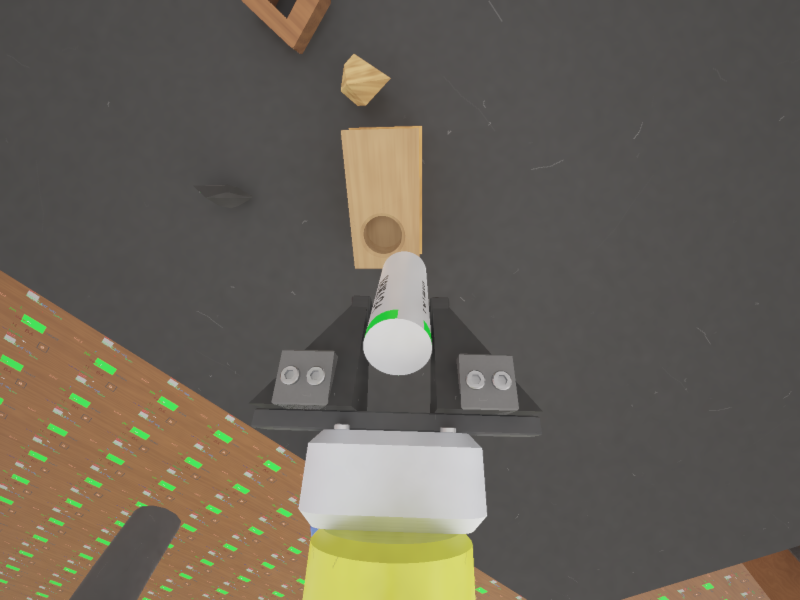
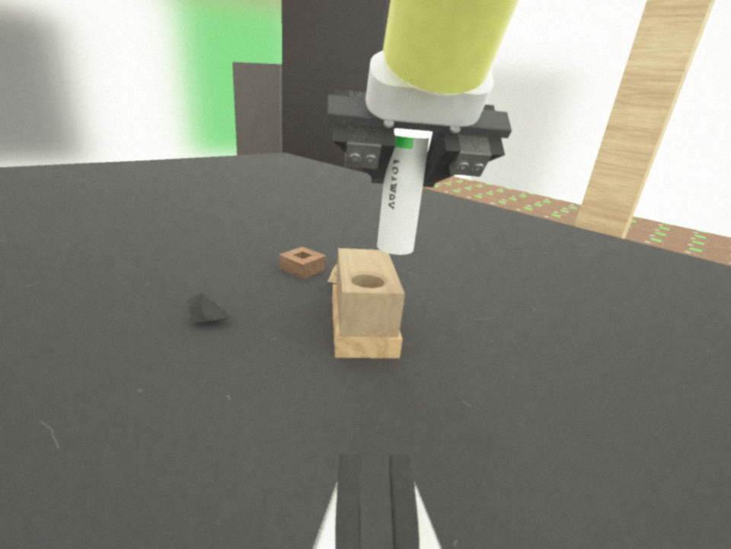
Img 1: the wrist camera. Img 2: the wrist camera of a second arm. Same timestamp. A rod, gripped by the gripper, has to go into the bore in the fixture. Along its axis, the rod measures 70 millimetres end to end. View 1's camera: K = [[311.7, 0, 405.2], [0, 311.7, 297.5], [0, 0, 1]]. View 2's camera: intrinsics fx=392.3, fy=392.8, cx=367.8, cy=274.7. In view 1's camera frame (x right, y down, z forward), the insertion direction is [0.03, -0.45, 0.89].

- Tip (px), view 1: (404,272)
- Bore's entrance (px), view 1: (382,236)
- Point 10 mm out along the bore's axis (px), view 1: (380,240)
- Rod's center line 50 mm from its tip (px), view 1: (400,318)
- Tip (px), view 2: (395,247)
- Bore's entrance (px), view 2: (368,279)
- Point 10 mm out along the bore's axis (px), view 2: (369,266)
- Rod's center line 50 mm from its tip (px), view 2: (404,170)
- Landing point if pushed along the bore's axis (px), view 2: (390,287)
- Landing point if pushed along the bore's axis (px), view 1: (405,254)

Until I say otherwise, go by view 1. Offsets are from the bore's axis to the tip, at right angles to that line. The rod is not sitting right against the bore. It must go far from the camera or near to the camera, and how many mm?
Near to the camera, by 8.5 mm.

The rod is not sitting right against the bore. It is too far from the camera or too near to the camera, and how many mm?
Too far from the camera, by 8.5 mm.

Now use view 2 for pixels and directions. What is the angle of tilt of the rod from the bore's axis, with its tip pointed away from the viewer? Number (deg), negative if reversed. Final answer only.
0

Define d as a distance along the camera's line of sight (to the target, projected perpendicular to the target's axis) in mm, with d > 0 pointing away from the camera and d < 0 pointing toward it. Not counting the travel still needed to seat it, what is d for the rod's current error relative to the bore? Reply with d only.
-9.5

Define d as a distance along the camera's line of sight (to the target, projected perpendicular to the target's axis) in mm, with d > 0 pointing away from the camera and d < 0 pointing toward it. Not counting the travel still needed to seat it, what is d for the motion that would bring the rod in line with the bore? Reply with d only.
9.5
